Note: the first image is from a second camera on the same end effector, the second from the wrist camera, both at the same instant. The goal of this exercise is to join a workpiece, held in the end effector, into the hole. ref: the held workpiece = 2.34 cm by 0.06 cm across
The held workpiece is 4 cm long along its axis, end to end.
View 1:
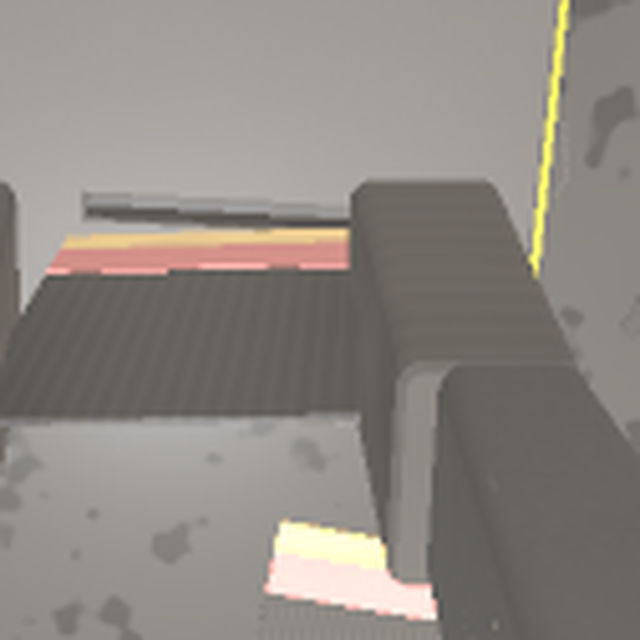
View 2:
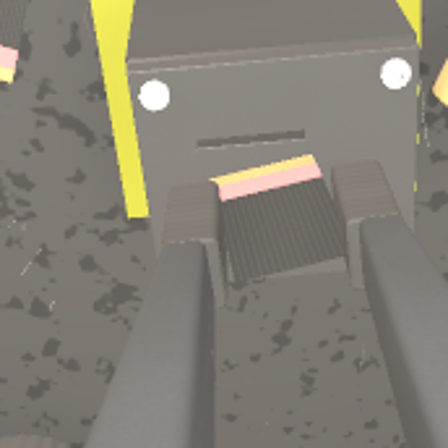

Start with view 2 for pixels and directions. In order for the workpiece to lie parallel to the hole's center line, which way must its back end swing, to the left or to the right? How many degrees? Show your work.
Tip at (261, 167)
30 mm back along its center line: (286, 240)
If it were straight, that would be at (271, 240)
The difference has a component of 14.5 px to the right
At about 5.14 px/mm, that's 14.5 / 5.14 = 2.8 mm
Its back end leans asin(2.8 / 30) = 5° that way, so its tip points to the left
Answer: 5° left

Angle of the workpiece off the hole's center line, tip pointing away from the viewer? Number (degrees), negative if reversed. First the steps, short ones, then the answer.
Tip at (261, 167)
30 mm back along its center line: (286, 240)
If it were straight, that would be at (271, 240)
The difference has a component of 2.0 px away from the viewer
At about 4.36 px/mm, that's 2.0 / 4.36 = 0.5 mm
Its back end leans asin(0.5 / 30) = 1° that way, so its tip points toward the viewer
Answer: -1

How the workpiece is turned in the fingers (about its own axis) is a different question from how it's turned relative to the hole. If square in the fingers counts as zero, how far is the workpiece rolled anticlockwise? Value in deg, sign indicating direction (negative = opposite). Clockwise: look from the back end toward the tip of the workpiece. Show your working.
Across its tip, its midline runs from (211, 180) to (310, 155)
Square in the fingers, that would run from (210, 177) to (311, 158)
So it's rolled about 3° anticlockwise
Answer: +3

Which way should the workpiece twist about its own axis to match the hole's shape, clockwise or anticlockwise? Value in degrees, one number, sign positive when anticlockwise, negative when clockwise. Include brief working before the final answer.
Across its tip, its midline runs from (211, 180) to (310, 155)
Matched to the hole, that would run from (210, 175) to (311, 160)
So it's rolled about 6° anticlockwise
Answer: -6

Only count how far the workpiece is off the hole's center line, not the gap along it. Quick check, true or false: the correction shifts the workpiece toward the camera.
True
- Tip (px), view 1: (214, 235)
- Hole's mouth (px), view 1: (229, 214)
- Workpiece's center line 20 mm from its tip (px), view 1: (189, 314)
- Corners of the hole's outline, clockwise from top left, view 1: (85, 195), (375, 211), (373, 233), (84, 217)
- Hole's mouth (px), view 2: (251, 139)
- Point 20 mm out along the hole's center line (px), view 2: (256, 181)
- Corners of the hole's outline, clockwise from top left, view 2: (197, 141), (304, 131), (304, 138), (198, 148)
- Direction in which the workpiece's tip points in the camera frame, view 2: [-0.17, -0.55, 0.82]
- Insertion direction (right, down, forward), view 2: [-0.08, -0.55, 0.83]
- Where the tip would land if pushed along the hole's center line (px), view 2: (257, 144)
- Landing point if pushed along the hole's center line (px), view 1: (213, 197)
